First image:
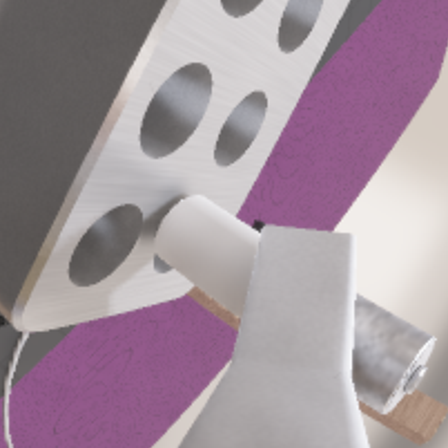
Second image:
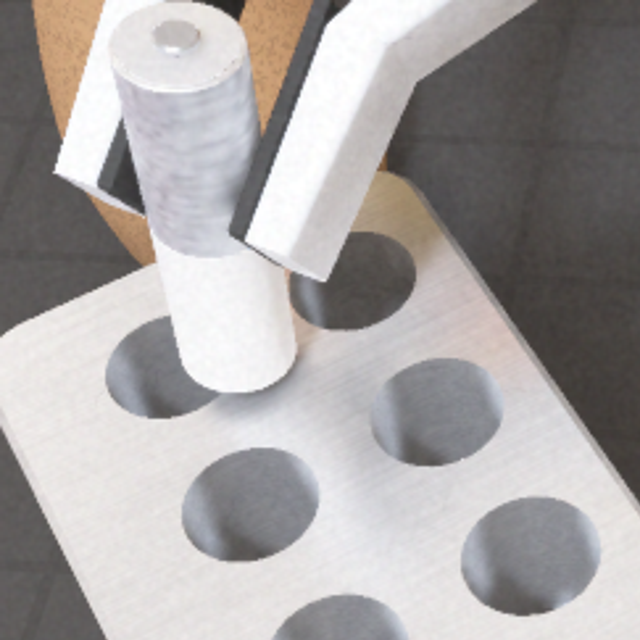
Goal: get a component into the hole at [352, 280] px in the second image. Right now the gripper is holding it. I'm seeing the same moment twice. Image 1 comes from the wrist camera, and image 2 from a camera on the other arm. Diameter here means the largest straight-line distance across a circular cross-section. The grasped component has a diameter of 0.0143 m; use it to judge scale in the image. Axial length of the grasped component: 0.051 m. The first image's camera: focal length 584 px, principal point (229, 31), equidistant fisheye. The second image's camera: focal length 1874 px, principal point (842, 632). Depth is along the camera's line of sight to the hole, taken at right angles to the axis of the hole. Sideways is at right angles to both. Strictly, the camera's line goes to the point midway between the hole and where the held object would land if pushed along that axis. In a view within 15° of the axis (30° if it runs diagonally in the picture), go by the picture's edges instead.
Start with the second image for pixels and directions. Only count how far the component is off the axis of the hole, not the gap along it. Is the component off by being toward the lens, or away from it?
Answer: Toward the lens, 6.8 mm.
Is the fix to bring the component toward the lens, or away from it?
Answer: Away from the lens, 6.8 mm.
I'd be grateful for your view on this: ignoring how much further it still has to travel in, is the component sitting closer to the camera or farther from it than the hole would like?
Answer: closer
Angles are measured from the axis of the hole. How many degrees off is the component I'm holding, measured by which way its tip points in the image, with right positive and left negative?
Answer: -10°
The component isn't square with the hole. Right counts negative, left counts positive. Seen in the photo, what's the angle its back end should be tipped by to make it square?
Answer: 10°
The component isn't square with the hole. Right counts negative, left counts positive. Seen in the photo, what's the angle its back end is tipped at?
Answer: -10°
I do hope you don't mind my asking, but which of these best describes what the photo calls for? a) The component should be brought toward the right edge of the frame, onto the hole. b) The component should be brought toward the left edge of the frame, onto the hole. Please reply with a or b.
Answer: a
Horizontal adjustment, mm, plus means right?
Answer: 17.0 mm
